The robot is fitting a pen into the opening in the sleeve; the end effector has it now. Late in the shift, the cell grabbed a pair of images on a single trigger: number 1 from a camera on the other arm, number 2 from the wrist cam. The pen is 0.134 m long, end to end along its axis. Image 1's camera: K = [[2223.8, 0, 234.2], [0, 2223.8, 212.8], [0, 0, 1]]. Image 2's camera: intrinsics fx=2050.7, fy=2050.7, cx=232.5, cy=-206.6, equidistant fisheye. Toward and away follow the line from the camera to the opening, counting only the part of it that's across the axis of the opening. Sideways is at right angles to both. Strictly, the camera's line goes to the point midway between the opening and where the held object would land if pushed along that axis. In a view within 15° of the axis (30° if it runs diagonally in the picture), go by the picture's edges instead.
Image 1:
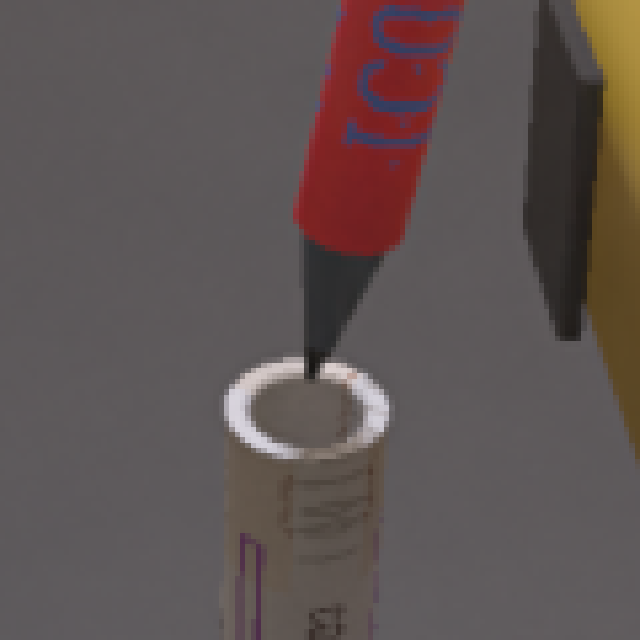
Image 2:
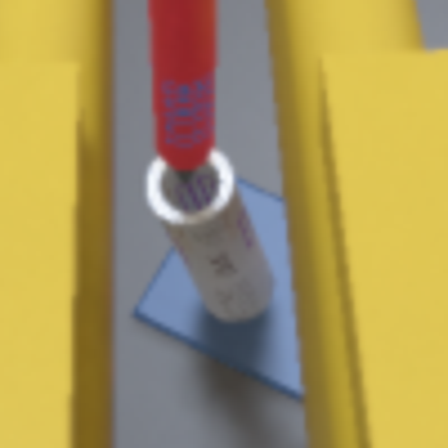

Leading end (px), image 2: (185, 181)
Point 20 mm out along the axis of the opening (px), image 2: (163, 126)
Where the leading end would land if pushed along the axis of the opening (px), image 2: (189, 190)
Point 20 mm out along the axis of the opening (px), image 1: (317, 172)
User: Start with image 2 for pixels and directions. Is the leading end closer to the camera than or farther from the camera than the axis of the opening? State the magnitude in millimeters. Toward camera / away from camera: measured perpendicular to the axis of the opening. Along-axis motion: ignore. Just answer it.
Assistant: Closer, 1.1 mm
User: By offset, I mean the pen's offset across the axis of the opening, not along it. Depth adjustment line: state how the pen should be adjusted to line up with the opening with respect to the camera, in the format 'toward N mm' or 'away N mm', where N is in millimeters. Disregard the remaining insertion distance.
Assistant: away 1.1 mm
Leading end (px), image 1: (310, 379)
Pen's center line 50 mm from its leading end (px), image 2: (182, 16)
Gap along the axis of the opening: 3.5 mm
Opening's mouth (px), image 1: (307, 408)
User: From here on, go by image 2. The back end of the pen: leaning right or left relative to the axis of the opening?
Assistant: Right
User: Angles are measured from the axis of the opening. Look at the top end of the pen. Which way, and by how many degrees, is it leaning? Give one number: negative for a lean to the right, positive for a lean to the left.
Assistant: -8.7°
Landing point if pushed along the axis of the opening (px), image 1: (308, 418)
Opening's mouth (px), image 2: (189, 183)
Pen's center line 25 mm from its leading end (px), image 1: (386, 72)
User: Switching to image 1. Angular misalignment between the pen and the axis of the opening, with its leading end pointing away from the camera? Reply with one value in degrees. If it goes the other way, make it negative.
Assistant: -1.3
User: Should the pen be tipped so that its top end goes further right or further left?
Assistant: left
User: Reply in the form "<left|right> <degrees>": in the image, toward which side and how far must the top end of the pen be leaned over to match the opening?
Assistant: left 9.3
